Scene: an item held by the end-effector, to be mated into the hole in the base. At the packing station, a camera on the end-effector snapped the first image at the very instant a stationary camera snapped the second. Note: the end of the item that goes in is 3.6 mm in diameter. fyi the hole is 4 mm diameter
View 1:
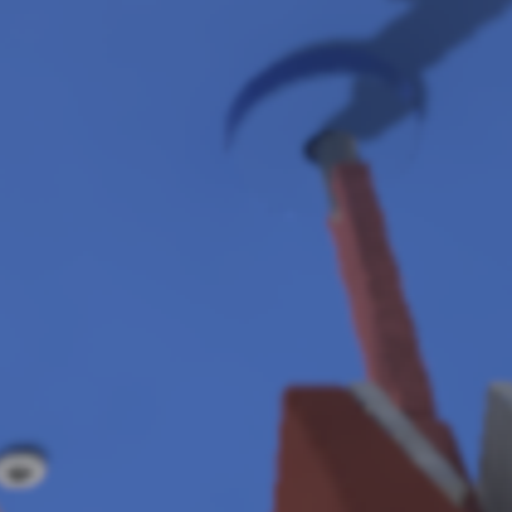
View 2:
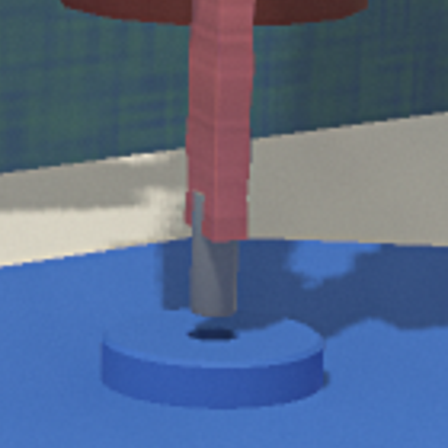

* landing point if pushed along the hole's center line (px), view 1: (332, 135)
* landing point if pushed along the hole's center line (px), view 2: (212, 329)
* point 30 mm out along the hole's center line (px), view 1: (389, 393)
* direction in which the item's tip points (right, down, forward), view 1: [-0.03, -0.73, 0.68]
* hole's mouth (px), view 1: (325, 148)
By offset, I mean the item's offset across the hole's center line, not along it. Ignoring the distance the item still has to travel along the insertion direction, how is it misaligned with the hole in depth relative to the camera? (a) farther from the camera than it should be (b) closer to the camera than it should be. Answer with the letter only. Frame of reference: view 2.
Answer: a
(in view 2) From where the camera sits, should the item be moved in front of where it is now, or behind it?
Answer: in front
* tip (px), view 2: (213, 311)
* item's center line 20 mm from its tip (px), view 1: (377, 303)
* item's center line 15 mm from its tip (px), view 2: (219, 118)
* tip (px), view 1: (335, 145)
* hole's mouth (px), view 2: (213, 334)
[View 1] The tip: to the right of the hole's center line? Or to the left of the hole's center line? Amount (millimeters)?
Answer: 1 mm right
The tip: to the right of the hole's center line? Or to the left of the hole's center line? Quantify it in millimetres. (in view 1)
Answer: 1 mm right
